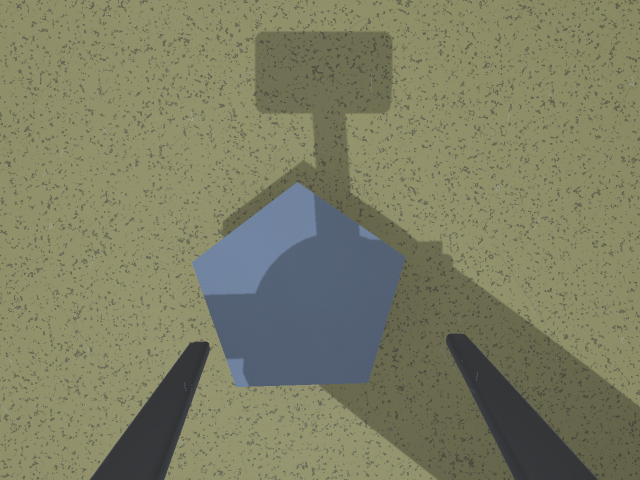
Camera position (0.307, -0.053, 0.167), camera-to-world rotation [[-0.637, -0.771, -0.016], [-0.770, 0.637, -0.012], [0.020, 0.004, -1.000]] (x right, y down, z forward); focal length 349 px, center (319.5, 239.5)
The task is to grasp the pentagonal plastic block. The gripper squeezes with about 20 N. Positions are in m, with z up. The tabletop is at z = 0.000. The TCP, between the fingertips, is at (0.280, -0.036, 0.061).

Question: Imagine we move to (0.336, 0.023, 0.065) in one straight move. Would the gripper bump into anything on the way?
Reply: No

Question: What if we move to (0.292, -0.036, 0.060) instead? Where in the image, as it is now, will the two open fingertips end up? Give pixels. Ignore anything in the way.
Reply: (185, 316) and (421, 309)

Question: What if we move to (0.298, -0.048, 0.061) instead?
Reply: (200, 276) and (437, 270)
